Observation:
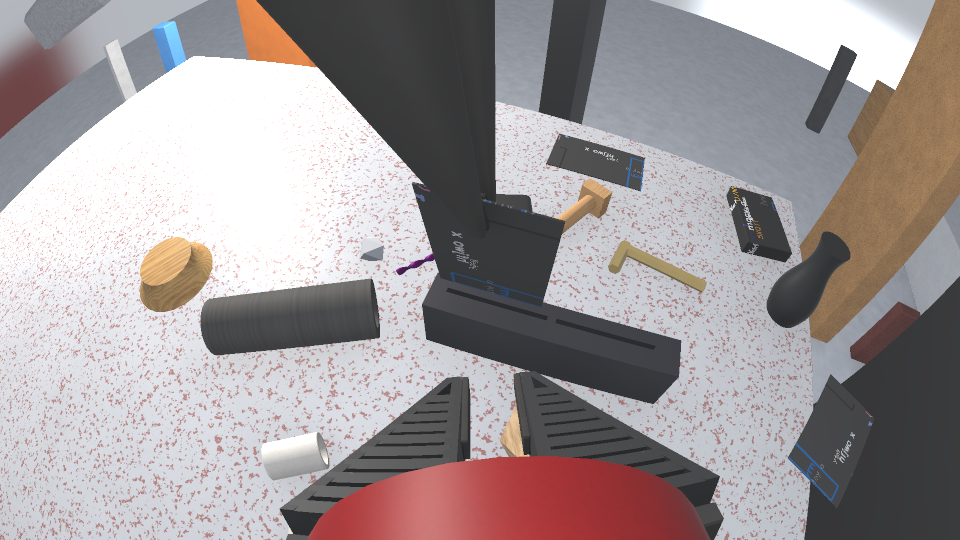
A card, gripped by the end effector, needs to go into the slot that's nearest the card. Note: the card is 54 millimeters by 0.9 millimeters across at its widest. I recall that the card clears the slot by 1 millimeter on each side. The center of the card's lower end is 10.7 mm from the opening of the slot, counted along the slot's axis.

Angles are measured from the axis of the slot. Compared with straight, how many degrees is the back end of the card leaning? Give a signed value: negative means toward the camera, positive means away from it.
-16°
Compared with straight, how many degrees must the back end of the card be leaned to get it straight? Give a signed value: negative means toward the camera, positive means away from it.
+16°
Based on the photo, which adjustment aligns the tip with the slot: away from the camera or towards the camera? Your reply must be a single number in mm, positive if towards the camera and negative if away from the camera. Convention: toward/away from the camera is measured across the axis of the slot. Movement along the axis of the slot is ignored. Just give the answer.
-0.6
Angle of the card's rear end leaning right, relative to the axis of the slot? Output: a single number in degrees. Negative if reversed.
-3
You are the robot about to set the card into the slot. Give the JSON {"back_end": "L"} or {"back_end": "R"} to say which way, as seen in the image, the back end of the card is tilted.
{"back_end": "L"}
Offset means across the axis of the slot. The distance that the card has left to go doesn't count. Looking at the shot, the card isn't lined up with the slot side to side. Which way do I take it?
Right
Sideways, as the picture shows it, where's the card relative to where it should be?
Too far left
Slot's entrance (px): [496, 303]
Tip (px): [490, 292]
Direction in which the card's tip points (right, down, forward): [0.03, 0.40, 0.92]
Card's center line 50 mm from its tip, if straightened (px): [497, 221]
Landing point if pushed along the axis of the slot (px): [489, 304]
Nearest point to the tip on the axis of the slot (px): [497, 291]
